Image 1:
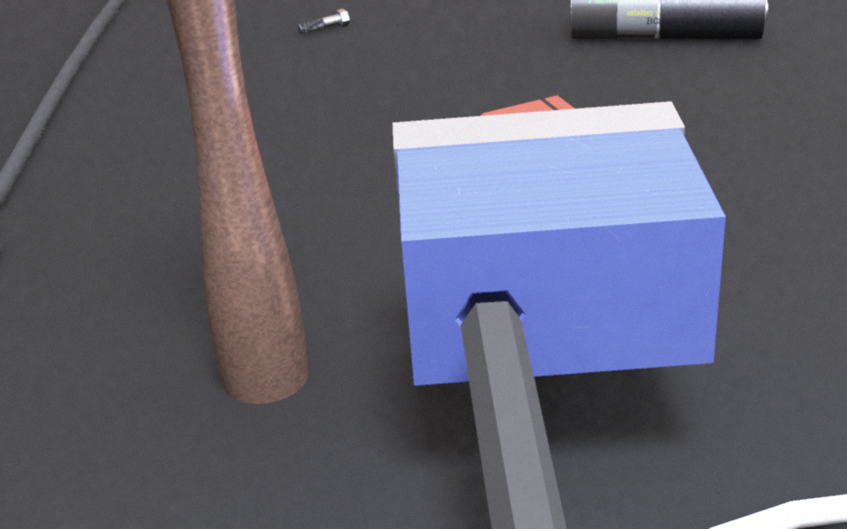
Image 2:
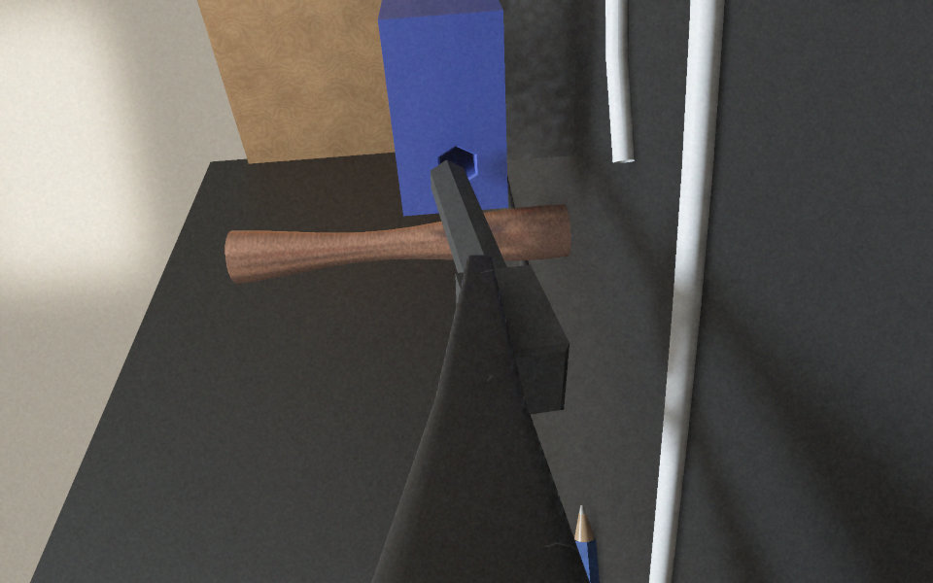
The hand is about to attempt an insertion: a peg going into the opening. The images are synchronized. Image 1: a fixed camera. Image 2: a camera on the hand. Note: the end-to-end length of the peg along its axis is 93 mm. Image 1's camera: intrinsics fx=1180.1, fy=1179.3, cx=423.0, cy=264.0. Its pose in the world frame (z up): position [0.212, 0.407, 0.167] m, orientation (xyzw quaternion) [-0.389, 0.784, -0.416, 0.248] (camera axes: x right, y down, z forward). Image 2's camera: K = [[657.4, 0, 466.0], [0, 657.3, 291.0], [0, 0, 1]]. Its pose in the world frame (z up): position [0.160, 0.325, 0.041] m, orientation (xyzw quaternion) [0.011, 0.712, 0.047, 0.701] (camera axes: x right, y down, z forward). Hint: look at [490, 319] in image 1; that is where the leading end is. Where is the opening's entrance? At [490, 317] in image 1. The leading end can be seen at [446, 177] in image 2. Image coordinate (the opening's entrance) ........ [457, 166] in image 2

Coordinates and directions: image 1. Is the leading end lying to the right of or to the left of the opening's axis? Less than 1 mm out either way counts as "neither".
neither

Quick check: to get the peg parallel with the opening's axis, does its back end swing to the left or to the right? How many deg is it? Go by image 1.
1 degree left

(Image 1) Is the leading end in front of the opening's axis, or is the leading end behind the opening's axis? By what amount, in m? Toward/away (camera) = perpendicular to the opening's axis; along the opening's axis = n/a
0.004 m in front

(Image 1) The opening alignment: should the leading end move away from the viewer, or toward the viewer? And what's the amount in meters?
0.004 m away

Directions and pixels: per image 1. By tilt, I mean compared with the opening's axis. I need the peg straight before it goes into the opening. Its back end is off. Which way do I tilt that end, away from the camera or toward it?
Toward the camera.

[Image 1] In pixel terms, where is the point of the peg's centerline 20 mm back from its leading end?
[504, 397]

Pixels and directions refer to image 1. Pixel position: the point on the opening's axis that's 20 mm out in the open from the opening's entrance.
[500, 381]

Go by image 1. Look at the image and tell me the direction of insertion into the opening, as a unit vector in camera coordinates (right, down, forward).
[-0.04, -0.53, 0.85]

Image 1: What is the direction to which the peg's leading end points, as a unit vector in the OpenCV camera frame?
[-0.08, -0.62, 0.78]

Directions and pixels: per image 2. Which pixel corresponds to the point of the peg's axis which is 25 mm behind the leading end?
[461, 215]

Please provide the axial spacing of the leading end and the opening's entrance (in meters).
0.006

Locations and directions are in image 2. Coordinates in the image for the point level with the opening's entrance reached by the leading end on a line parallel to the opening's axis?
[446, 168]

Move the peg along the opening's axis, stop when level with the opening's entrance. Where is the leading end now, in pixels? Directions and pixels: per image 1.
[487, 301]
